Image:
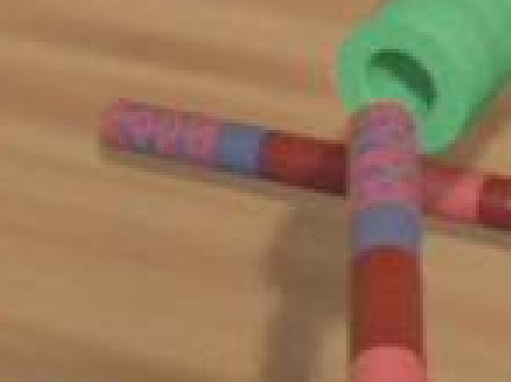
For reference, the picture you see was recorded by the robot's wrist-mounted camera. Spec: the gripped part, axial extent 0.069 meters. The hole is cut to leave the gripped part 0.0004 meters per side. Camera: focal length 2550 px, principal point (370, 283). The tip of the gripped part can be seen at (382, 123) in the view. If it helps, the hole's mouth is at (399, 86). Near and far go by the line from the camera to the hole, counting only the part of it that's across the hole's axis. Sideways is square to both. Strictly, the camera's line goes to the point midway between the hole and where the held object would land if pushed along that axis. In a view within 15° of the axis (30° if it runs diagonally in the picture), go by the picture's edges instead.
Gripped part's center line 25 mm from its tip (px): (387, 361)
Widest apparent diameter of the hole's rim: 79 px
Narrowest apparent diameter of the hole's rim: 60 px
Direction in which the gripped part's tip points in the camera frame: [-0.01, -0.61, 0.80]
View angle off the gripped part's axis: 34°
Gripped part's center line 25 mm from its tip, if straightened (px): (185, 320)
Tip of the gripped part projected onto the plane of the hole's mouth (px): (399, 106)
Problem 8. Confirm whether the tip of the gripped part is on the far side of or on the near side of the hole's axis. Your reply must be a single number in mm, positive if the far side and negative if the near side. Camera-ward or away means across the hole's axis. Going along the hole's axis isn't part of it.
+1
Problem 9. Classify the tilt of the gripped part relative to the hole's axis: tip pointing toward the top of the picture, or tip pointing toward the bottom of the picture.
Up
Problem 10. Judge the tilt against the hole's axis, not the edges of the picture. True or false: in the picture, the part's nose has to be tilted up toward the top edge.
False
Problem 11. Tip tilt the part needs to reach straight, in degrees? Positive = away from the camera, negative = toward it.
-16°
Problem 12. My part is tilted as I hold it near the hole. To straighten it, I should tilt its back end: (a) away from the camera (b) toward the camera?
a
